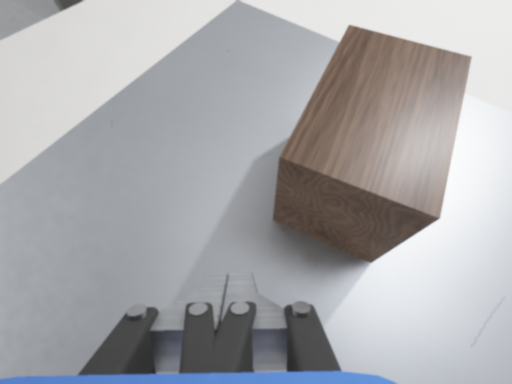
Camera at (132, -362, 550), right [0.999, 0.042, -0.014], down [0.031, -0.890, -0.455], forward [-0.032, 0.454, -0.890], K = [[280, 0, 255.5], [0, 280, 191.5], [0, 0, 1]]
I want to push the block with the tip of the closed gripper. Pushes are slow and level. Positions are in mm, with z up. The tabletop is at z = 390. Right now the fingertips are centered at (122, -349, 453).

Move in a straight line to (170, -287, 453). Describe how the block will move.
It slides along with almost no turn.

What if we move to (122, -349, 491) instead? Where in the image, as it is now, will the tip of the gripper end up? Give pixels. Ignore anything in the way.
(211, 262)

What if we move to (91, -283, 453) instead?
(172, 129)

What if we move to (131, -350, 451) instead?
(256, 296)

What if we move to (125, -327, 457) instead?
(242, 224)

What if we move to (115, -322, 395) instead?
(232, 254)

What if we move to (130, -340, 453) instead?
(254, 264)
